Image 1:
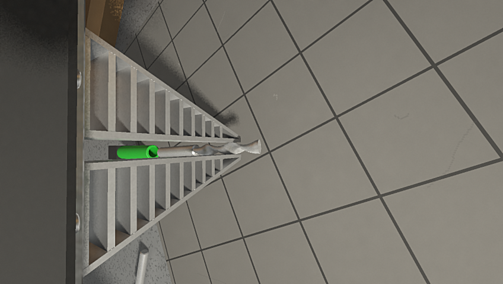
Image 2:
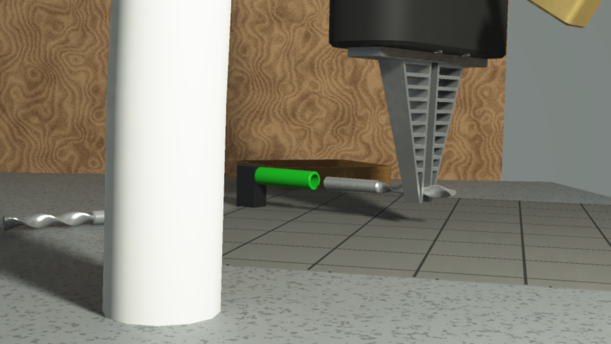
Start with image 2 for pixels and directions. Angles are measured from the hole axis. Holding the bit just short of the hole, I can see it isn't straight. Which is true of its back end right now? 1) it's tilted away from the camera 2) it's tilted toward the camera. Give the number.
1
